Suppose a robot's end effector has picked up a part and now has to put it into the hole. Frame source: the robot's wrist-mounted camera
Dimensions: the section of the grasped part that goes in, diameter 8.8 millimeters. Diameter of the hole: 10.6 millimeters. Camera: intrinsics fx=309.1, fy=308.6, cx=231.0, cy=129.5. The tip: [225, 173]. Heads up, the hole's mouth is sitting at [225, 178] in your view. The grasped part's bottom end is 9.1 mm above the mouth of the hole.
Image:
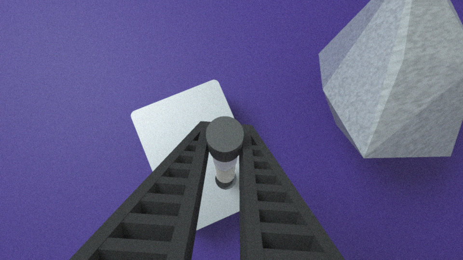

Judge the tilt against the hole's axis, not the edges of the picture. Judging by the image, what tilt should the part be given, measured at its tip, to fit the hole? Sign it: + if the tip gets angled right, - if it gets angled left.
-2°
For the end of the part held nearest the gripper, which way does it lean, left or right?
left
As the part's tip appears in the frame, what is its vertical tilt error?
Tip tilted down
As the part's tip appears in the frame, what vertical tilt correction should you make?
Tip tilted up
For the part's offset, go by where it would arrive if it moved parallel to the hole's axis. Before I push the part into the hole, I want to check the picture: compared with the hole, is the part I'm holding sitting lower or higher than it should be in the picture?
higher
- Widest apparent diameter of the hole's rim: 22 px
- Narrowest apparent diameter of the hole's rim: 21 px
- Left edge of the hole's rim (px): [215, 178]
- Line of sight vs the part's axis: 11°
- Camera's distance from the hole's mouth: 15.4 cm
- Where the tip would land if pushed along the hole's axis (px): [224, 173]
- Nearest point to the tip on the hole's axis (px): [226, 178]
